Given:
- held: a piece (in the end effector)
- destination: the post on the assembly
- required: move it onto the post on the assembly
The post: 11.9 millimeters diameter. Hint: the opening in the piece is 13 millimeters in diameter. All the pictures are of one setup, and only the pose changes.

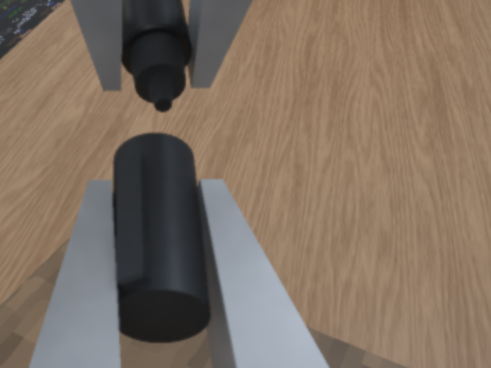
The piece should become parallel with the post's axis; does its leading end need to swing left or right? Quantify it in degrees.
left, 3 degrees
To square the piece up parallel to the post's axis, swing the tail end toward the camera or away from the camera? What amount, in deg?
away, 1 degree
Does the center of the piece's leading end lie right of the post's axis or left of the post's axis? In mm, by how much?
left, 3.2 mm
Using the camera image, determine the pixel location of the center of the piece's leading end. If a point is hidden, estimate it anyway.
(153, 160)
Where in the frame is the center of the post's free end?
(163, 105)

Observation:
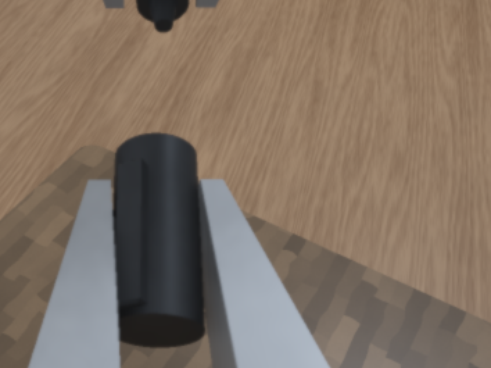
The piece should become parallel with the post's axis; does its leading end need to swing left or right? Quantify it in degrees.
left, 1 degree
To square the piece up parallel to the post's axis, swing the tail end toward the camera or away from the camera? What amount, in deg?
toward, 2 degrees
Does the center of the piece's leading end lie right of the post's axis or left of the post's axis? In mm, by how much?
left, 2.5 mm
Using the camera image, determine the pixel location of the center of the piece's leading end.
(155, 156)
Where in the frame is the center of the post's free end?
(163, 26)

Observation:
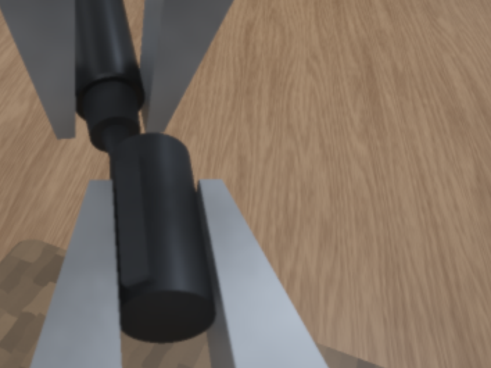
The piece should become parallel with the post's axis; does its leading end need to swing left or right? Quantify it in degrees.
left, 4 degrees
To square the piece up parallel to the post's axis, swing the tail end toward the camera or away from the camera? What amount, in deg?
away, 3 degrees
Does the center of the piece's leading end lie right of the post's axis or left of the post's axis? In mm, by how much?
right, 5.7 mm
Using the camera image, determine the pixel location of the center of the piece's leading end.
(149, 160)
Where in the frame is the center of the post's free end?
(119, 159)

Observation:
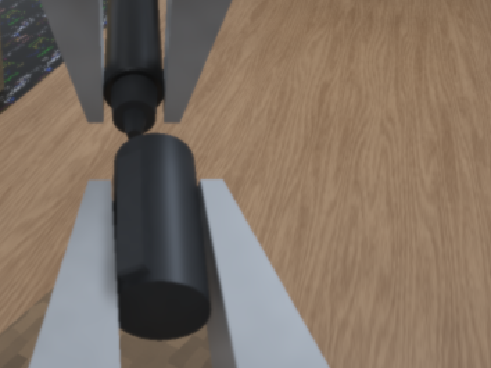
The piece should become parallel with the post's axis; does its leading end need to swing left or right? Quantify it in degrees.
0 degrees
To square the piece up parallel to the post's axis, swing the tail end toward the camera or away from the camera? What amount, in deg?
0 degrees
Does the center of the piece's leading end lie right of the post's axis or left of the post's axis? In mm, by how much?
right, 4.0 mm
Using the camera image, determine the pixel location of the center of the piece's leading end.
(153, 162)
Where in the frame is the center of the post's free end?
(134, 135)

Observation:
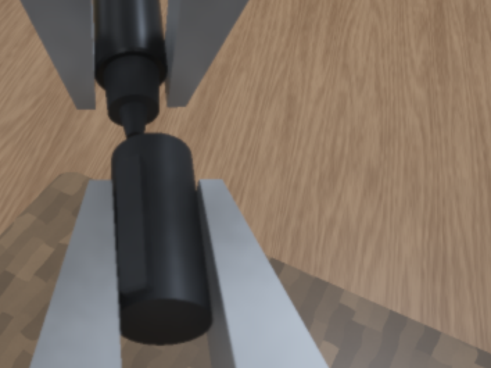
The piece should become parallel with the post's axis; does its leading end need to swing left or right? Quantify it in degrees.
left, 1 degree
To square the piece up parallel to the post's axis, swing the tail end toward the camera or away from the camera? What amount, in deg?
away, 6 degrees
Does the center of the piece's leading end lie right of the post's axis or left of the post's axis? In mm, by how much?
right, 2.8 mm
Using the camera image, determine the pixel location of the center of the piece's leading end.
(151, 159)
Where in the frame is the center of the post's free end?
(135, 137)

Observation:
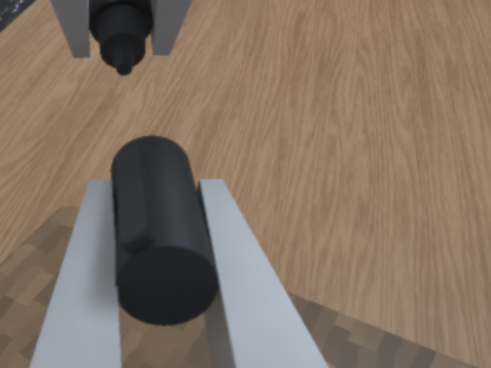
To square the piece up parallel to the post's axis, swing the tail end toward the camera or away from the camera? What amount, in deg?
away, 17 degrees
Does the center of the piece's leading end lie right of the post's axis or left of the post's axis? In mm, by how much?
right, 3.6 mm
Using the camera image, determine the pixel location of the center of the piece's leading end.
(150, 169)
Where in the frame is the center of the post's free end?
(124, 69)

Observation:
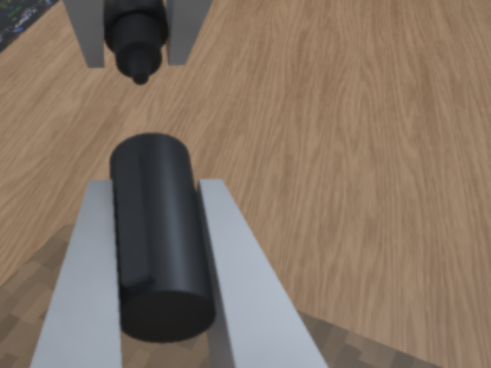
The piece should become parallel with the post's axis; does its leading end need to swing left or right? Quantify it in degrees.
0 degrees
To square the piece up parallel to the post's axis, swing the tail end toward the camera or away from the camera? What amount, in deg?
0 degrees
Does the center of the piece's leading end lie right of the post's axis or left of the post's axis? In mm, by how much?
0.0 mm
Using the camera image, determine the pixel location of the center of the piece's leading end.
(149, 160)
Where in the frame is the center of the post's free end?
(140, 78)

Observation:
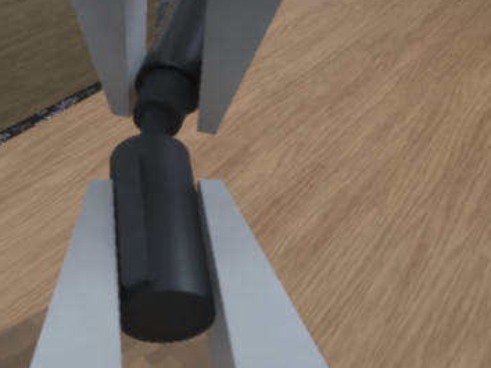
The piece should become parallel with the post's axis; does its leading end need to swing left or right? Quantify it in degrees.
right, 19 degrees
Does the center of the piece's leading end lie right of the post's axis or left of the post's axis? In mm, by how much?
right, 1.7 mm
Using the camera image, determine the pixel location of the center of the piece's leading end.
(149, 160)
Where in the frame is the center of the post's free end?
(148, 140)
